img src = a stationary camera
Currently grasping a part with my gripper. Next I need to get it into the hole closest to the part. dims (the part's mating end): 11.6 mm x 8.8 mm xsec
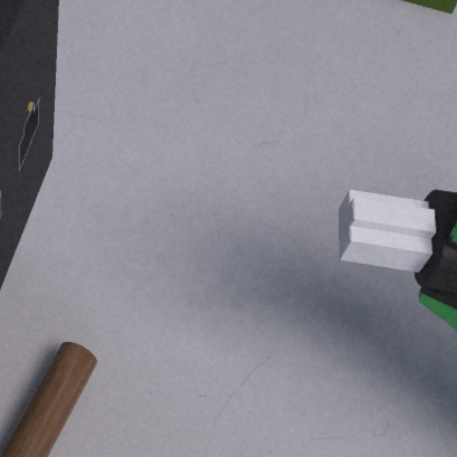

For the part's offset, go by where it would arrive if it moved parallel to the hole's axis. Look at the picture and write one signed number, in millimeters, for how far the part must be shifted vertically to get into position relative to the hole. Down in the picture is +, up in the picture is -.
-2 mm
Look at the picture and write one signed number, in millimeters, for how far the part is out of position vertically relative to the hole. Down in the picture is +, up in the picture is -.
+2 mm
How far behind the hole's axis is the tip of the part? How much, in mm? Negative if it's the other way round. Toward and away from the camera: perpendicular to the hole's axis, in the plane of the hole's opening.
1
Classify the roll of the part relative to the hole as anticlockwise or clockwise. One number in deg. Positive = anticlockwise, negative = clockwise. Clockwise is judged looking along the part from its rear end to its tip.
0
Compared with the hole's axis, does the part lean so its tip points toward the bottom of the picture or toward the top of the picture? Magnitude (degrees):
down, 5°
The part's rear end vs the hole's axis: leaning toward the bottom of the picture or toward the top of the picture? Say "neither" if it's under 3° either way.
up
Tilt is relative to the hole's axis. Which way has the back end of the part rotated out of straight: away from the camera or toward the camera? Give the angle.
Away from the camera, 8°
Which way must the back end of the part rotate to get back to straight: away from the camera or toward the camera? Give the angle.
Toward the camera, 8°
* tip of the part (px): (343, 224)
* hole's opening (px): (28, 135)
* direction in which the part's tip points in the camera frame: [-0.99, -0.16, 0.07]
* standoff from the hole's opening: 62 mm
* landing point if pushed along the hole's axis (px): (27, 143)
